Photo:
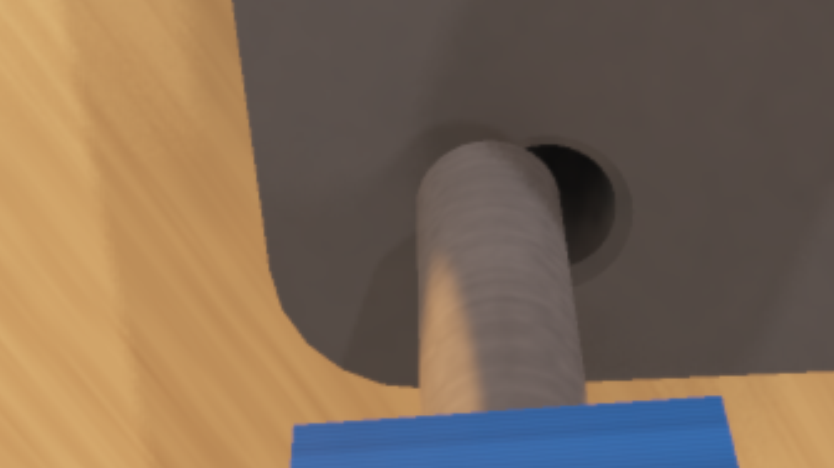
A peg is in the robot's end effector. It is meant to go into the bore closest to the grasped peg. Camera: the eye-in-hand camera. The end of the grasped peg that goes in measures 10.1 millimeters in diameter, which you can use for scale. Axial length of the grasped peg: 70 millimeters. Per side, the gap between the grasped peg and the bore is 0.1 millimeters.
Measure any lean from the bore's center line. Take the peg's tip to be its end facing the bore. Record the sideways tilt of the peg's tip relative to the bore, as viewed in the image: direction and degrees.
Left, 3°

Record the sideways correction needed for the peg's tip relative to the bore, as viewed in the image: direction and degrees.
Right, 3°

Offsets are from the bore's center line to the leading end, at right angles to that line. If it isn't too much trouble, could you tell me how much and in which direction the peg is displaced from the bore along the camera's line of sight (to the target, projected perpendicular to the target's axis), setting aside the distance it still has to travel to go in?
4.1 mm toward the camera

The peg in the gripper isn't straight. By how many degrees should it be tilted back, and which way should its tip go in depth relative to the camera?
4°, tip away from the camera

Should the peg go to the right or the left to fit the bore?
It should go to the right.

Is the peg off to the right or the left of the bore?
It's off to the left.
